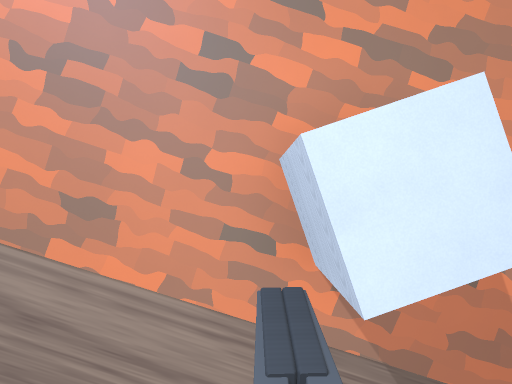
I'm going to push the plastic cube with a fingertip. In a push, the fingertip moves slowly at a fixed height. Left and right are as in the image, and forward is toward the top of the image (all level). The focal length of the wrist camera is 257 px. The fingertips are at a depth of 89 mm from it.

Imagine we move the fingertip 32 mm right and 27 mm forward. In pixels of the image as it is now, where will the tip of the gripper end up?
(373, 228)

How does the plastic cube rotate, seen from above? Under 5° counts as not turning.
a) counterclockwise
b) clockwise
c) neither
c
